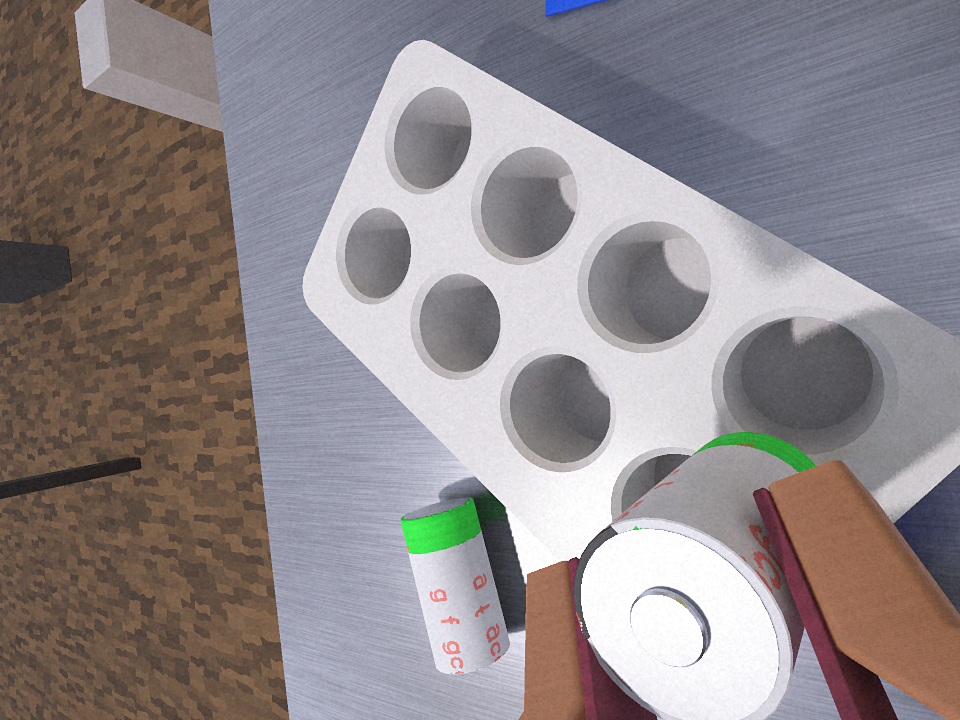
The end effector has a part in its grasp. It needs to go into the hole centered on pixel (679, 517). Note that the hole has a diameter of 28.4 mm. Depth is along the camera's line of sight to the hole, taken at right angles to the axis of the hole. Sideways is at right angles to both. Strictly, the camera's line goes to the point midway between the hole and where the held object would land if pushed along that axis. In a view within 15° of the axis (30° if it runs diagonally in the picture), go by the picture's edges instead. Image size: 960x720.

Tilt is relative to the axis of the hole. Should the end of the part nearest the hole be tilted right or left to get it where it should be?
left
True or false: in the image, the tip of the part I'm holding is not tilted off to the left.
True
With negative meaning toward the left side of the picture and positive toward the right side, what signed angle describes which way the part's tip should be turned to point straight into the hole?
-3°
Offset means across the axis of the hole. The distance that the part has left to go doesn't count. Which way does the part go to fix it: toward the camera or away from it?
Away from the camera, 16.2 mm.
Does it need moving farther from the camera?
Yes.
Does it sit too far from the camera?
No.
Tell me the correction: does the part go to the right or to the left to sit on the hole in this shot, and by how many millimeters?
To the left, 9.9 millimeters
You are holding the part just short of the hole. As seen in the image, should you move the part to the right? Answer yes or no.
No
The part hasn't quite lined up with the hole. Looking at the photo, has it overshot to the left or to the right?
It has overshot to the right.
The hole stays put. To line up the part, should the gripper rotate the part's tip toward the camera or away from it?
Rotate the tip 4° away from the camera.
